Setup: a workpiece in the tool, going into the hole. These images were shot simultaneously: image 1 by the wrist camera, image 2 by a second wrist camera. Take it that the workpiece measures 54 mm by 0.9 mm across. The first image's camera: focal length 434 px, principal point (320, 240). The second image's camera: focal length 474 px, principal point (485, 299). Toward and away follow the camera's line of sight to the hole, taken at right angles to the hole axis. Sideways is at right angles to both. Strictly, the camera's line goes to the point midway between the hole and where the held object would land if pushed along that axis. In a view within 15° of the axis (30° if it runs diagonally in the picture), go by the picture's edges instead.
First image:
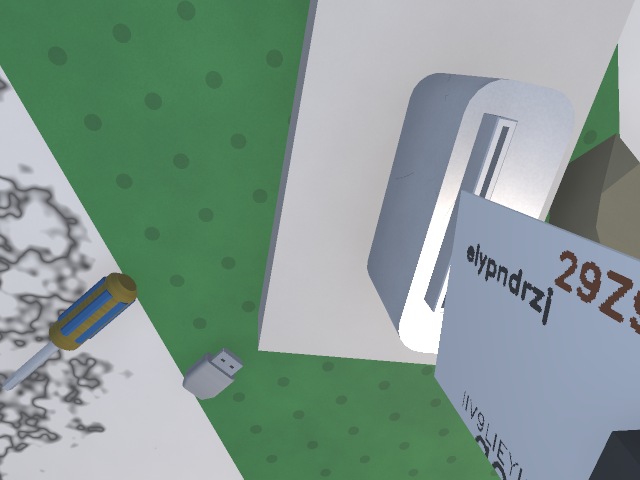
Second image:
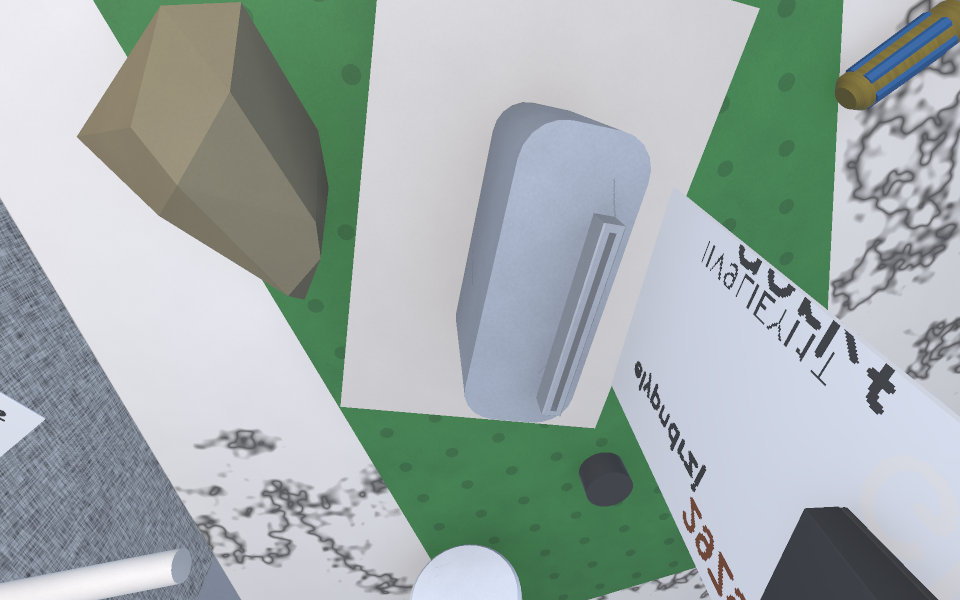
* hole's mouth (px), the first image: (472, 224)
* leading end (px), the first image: (448, 288)
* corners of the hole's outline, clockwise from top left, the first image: (502, 127), (508, 129), (446, 306), (441, 306)
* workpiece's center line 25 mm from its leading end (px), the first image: (495, 334)
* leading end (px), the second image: (639, 298)
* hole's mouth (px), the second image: (580, 330)
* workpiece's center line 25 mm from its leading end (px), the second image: (688, 370)
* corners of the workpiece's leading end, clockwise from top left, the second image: (670, 194), (674, 194), (615, 380), (612, 380)
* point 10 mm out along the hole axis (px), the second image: (592, 351)
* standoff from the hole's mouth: 10.3 mm
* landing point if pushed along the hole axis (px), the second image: (623, 280)
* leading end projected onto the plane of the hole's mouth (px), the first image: (434, 271)
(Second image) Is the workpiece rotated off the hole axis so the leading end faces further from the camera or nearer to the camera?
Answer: nearer
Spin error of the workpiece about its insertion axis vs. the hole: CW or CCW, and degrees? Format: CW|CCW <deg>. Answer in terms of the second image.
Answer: CCW 7.3
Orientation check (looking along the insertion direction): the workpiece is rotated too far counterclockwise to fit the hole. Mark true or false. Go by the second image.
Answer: True
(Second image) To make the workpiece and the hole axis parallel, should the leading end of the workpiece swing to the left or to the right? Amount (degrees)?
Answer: 3.9 deg left
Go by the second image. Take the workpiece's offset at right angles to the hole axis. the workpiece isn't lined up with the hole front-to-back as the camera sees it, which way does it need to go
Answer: back, away from the camera
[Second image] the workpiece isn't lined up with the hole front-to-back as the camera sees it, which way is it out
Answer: forward, toward the camera
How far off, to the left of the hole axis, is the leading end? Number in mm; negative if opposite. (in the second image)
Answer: -16.3
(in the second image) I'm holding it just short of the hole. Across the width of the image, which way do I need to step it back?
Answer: To the left.
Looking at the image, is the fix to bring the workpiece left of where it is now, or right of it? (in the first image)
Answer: The fix is to bring it right.
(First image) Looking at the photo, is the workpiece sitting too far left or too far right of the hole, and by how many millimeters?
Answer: Too far left, 16.9 mm
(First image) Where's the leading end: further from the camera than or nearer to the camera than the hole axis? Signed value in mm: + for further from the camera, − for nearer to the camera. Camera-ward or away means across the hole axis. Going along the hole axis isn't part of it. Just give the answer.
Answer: +3.0
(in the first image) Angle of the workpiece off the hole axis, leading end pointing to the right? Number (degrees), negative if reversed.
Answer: -4.7
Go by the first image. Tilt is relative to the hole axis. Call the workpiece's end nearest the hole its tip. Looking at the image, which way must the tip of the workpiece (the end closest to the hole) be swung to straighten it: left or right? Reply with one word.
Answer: right
